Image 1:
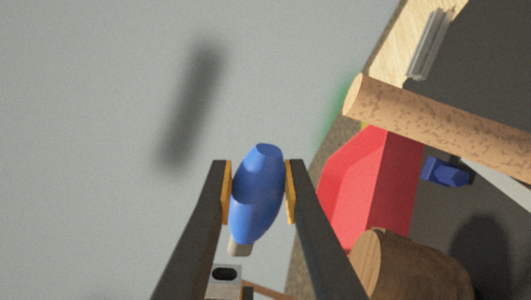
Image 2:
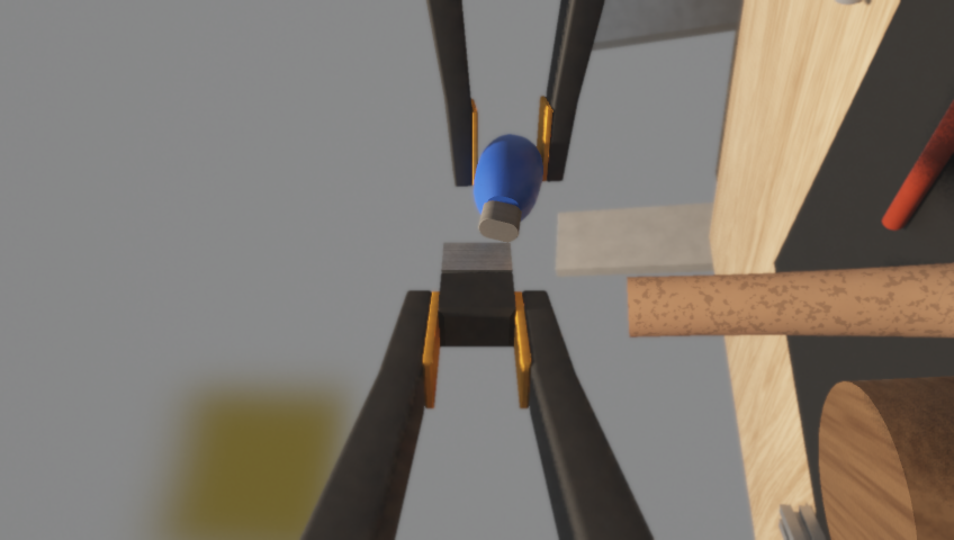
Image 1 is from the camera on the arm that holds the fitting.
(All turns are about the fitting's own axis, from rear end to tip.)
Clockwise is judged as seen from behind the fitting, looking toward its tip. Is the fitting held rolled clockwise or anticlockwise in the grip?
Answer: anticlockwise
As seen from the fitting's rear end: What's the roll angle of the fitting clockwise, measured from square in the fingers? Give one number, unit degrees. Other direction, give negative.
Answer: -11
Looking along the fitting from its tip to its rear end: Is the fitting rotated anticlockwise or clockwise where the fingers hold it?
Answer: clockwise
